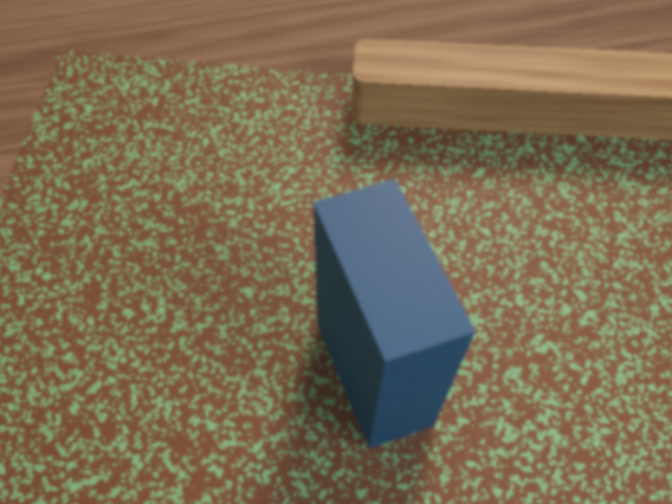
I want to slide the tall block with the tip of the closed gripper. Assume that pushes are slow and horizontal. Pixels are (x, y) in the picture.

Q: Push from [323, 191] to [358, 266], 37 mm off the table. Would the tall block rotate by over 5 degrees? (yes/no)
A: no
